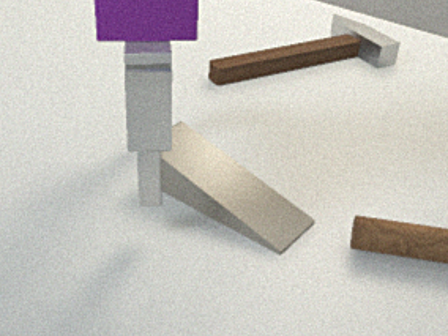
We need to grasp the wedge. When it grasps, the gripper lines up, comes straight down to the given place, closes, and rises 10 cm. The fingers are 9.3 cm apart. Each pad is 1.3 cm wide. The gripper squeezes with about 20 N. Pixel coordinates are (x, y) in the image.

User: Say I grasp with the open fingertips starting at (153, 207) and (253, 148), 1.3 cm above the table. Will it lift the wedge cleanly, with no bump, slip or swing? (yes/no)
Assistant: yes
